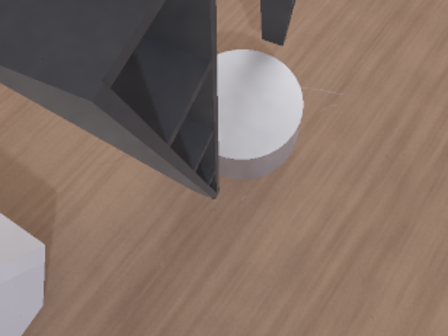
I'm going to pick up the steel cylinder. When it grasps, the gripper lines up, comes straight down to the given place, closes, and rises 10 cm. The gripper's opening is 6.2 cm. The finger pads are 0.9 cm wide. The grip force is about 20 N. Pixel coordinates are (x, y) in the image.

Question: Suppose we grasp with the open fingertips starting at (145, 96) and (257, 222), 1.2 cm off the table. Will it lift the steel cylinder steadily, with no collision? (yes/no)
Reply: no
